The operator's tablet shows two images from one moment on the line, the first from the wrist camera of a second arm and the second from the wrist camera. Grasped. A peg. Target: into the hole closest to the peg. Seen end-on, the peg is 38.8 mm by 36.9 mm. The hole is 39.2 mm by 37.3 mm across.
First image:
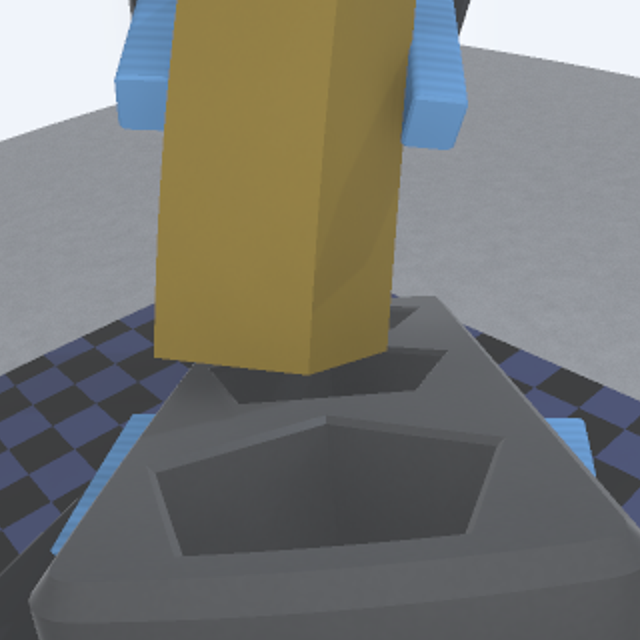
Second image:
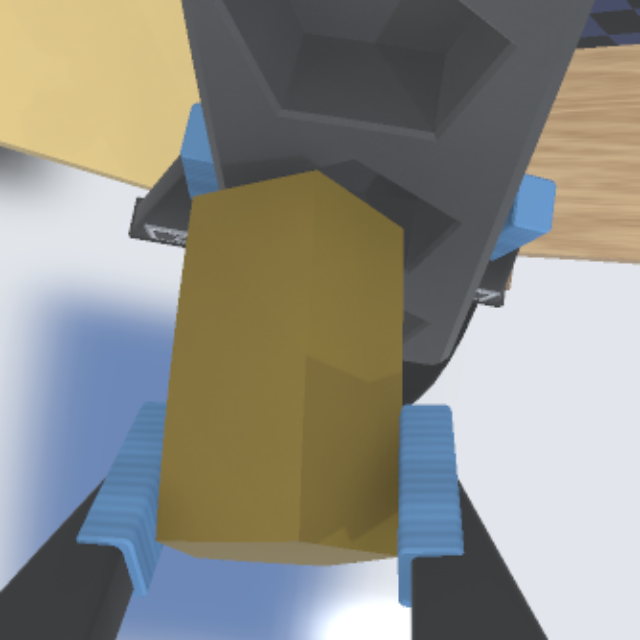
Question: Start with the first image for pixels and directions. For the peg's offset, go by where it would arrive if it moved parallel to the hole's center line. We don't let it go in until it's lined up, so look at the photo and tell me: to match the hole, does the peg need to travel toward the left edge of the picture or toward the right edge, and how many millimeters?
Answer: Toward the right edge, 9.9 mm
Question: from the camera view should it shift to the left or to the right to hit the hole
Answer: to the right
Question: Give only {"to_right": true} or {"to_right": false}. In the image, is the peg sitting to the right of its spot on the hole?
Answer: {"to_right": false}
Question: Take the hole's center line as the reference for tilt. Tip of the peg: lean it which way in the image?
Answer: Right
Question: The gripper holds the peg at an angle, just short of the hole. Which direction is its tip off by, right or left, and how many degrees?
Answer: Left, 8 degrees
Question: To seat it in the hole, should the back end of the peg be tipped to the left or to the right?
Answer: left
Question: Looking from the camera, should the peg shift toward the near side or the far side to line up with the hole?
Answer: Near side
